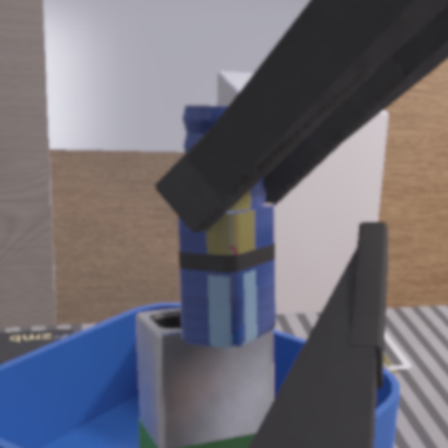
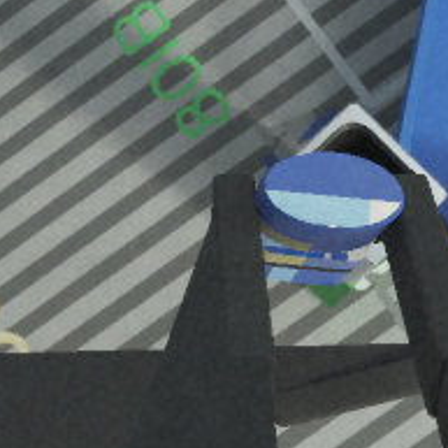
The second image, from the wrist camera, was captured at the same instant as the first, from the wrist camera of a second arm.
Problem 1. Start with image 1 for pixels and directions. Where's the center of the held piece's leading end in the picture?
[230, 334]
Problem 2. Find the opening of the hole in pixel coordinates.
[203, 316]
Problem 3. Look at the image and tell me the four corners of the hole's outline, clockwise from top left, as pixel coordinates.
[150, 314], [236, 304], [257, 318], [166, 329]
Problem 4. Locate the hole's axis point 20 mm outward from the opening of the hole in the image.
[200, 219]
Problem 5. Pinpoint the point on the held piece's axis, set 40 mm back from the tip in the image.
[224, 117]
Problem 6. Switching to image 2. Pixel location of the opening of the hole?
[363, 182]
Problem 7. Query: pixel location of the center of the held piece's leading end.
[298, 247]
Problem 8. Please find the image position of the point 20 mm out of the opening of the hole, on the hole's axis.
[385, 151]
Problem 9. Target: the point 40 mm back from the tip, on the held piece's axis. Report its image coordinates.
[331, 193]
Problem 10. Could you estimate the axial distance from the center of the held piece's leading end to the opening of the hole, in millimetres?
0.2 mm
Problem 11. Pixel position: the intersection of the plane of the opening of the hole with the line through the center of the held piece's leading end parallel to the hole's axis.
[297, 248]
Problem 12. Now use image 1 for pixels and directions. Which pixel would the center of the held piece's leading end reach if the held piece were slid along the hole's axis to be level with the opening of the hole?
[230, 335]
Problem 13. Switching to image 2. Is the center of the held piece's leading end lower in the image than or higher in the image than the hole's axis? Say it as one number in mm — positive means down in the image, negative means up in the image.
11.6
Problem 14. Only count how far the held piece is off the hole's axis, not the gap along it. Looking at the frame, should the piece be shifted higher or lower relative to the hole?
Higher
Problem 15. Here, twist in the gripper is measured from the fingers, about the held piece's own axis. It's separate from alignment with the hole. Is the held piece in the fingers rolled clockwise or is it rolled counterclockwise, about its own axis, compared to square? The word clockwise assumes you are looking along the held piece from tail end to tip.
Clockwise
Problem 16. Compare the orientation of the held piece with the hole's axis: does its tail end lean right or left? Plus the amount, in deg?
0°
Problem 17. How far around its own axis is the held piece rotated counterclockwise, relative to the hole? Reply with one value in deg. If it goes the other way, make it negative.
41
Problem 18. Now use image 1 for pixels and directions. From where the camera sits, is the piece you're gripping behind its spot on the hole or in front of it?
In front
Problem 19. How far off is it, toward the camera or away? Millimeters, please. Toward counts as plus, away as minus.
+15.6 mm
